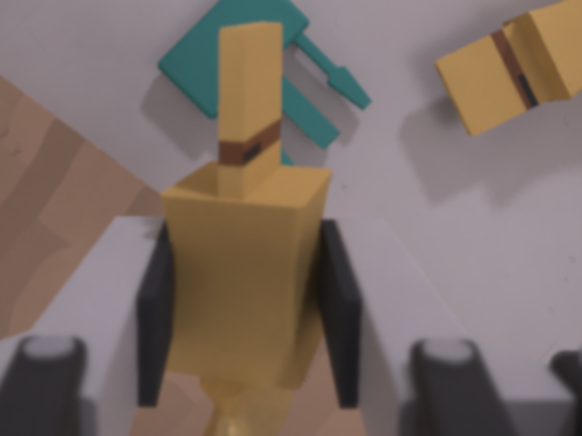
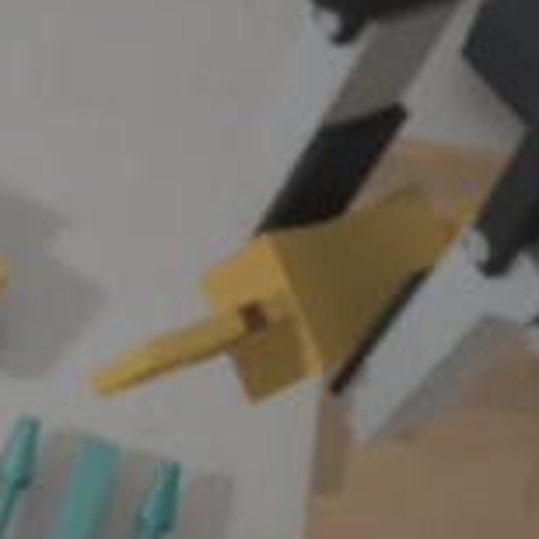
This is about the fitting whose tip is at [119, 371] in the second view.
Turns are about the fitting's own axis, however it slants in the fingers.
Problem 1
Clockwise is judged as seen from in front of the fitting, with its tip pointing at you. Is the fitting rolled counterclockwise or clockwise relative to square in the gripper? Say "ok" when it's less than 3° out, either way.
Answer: clockwise
